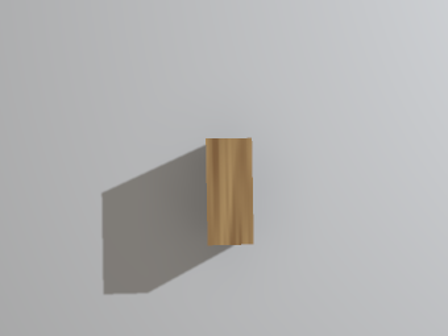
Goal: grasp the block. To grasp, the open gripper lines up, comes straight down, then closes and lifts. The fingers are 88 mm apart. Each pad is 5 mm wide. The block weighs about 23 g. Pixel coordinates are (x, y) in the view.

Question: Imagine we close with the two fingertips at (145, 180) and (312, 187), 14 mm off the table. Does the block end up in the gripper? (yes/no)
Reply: yes
